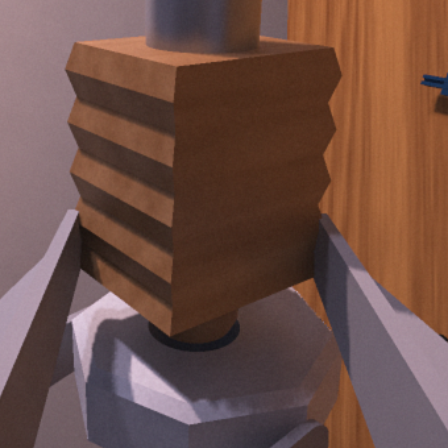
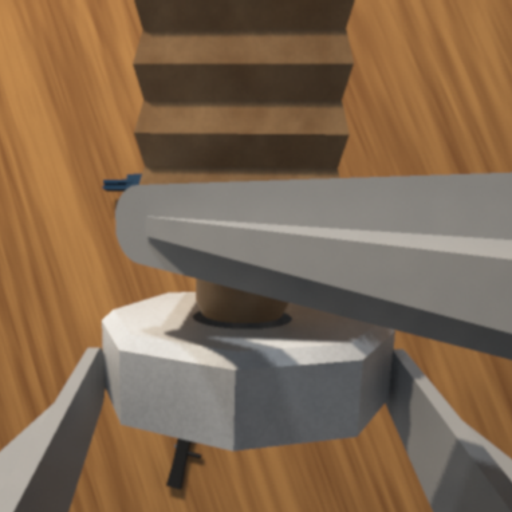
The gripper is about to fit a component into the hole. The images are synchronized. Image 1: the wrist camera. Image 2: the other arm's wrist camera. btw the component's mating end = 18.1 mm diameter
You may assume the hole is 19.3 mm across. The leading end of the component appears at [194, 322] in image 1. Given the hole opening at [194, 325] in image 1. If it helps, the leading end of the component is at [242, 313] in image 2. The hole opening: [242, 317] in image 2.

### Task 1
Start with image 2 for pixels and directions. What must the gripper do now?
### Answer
It's lined up and straight, so push it straight in.
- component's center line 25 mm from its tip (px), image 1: [197, 212]
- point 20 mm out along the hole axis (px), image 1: [196, 238]
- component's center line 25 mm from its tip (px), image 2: [245, 180]
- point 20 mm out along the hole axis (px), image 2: [244, 212]
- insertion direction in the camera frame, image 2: [-0.01, 0.97, 0.26]
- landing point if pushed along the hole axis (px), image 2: [242, 317]
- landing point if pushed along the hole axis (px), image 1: [194, 325]
